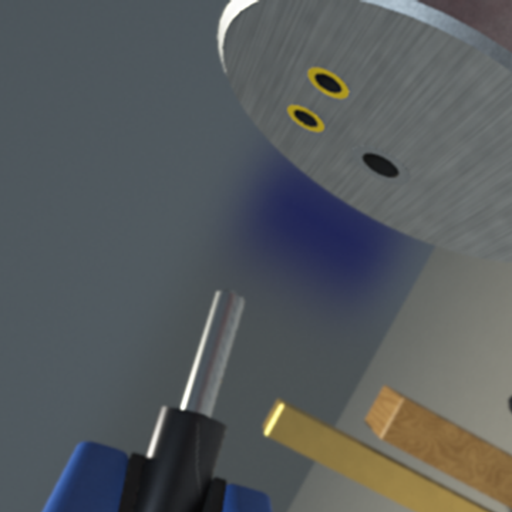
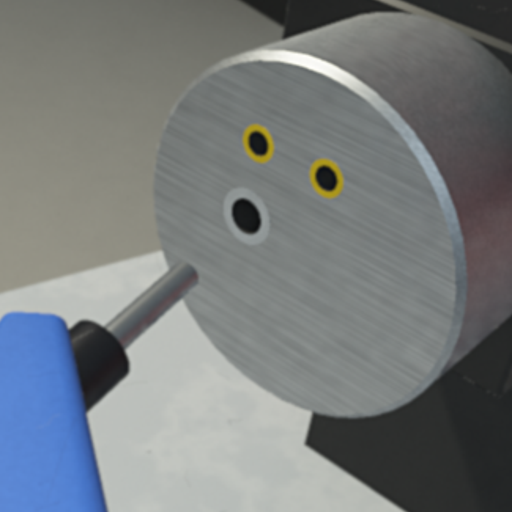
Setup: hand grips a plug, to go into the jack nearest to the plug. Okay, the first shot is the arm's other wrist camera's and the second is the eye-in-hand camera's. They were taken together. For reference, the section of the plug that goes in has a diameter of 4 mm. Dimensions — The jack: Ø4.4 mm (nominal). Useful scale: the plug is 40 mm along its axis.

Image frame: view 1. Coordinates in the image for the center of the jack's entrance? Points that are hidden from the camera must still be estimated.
(328, 83)

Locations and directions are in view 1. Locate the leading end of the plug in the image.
(231, 293)

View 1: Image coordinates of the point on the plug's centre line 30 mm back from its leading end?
(167, 506)

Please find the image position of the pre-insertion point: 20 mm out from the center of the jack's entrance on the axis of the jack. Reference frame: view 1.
(266, 200)

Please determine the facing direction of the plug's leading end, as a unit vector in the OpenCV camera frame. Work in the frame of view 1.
[0.25, -0.95, 0.21]

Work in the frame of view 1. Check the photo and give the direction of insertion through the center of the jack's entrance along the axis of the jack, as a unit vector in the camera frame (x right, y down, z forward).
[0.43, -0.89, 0.16]

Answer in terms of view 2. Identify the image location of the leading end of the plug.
(189, 271)

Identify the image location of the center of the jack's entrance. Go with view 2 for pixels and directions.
(326, 178)

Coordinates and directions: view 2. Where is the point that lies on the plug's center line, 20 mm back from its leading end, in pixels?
(90, 359)

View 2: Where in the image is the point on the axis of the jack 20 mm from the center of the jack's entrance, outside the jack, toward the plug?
(246, 219)

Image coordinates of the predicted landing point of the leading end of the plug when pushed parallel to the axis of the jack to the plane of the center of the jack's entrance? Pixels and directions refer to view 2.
(336, 193)

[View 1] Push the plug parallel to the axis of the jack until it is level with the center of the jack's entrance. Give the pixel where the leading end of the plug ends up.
(342, 82)

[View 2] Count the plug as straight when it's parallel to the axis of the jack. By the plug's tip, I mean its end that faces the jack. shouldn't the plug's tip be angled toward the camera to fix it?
no

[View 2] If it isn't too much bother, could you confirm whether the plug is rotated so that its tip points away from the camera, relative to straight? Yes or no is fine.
No

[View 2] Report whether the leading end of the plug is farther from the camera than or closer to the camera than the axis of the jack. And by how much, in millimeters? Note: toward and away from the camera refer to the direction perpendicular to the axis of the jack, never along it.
closer, 0.5 mm

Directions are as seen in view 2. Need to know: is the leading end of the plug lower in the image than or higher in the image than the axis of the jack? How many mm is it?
lower, 2.8 mm

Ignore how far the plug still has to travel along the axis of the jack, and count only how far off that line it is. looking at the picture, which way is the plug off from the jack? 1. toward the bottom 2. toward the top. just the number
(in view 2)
1

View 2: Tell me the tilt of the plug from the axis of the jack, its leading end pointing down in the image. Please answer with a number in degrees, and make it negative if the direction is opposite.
-10.9

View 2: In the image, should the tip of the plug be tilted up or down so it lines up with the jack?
down
